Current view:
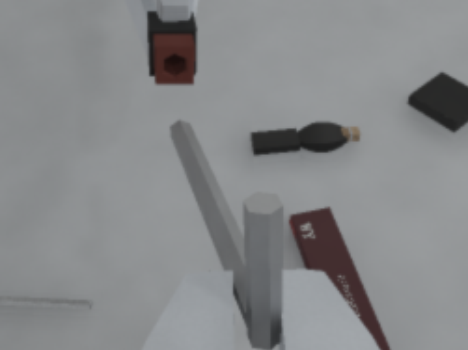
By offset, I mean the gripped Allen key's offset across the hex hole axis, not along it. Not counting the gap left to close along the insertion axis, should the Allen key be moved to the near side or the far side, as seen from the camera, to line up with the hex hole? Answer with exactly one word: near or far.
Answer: near
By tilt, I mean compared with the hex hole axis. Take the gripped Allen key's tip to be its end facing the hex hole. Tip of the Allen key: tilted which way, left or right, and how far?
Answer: 8° to the left
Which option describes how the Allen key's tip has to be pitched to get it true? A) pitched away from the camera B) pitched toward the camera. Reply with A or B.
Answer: B
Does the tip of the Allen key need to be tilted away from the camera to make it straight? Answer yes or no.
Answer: no
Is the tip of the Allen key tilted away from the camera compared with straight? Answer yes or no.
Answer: yes
